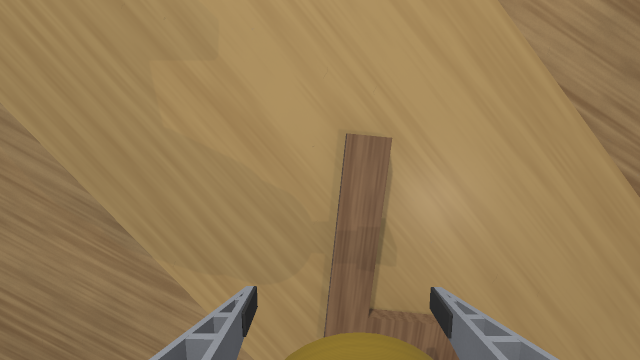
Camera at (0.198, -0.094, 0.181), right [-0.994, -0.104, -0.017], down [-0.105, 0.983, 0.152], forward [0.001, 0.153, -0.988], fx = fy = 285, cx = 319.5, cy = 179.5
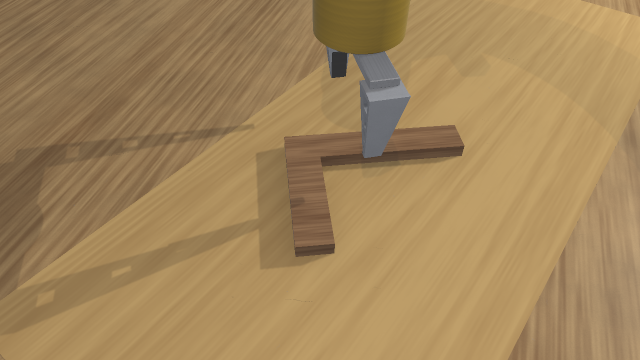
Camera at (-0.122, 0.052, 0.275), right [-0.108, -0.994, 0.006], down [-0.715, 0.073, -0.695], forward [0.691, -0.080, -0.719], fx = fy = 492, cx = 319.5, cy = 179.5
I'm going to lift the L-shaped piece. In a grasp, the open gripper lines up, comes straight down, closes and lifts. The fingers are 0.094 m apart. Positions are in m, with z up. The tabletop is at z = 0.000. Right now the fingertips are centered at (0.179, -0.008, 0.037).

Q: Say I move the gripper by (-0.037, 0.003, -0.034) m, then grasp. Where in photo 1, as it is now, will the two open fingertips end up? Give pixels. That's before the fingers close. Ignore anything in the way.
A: (324, 278) and (465, 278)

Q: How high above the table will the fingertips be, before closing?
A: 0.002 m

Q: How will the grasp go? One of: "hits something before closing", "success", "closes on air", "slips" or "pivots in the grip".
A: success

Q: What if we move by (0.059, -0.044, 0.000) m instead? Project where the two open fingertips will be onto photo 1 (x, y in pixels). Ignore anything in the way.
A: (152, 206) and (331, 207)

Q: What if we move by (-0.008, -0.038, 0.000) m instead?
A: (276, 231) and (455, 232)
